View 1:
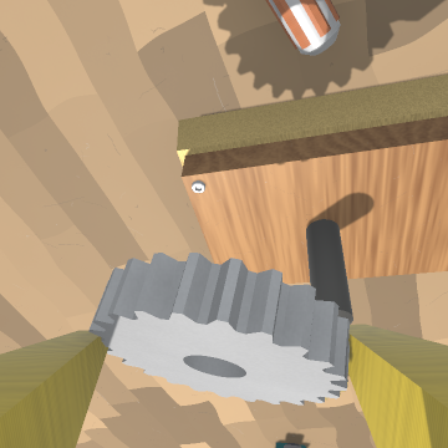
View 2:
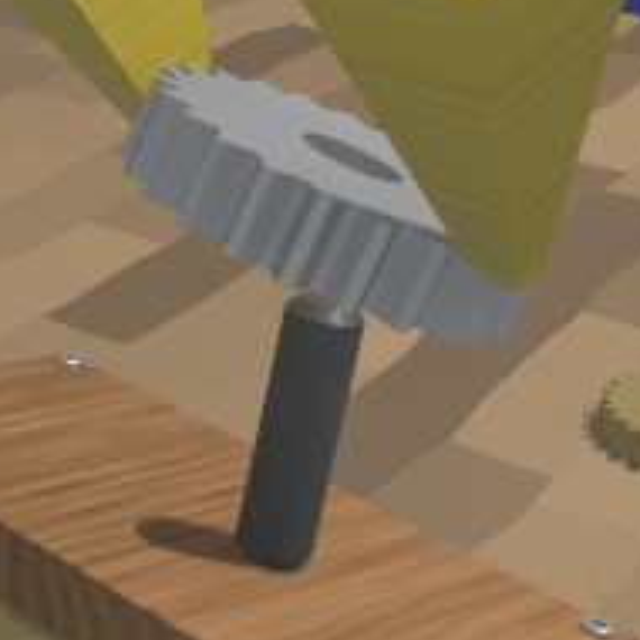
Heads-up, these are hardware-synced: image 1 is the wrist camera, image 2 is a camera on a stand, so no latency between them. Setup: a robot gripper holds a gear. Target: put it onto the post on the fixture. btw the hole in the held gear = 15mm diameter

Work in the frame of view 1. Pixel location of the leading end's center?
(225, 317)

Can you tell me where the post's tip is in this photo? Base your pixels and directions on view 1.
(333, 325)

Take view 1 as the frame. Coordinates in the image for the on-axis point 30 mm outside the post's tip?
(344, 410)

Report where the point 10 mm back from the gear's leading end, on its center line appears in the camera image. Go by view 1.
(216, 356)

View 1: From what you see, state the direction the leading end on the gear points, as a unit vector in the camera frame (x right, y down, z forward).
[0.21, -0.84, 0.50]

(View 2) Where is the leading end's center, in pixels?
(314, 237)

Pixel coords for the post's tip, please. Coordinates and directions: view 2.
(328, 300)

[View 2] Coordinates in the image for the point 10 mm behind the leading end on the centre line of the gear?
(344, 173)

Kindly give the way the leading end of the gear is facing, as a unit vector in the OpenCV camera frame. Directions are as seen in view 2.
[-0.38, 0.89, 0.24]

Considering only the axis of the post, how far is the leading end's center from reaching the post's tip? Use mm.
24 mm

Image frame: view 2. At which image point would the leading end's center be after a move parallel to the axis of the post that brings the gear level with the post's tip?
(279, 397)

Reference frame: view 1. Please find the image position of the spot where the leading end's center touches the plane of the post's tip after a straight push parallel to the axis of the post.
(230, 244)

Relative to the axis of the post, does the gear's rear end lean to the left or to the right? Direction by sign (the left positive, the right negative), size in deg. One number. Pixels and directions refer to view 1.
10

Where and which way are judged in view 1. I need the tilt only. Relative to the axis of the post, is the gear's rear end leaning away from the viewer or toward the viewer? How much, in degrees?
Away, 8°

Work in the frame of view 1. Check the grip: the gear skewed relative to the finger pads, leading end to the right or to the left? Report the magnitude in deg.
Right, 13°

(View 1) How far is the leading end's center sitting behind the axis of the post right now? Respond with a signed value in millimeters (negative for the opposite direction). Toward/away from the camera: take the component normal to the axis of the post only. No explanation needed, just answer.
-46

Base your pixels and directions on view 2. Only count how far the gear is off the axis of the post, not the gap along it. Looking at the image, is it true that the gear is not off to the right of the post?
Yes
